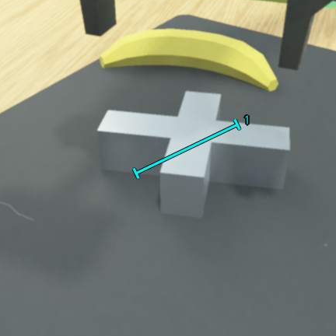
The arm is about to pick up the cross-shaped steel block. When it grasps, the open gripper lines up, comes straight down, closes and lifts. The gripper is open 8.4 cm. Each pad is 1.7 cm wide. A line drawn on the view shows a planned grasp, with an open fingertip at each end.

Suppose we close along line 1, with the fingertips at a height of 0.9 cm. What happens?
It's held firmly, and lifts cleanly.
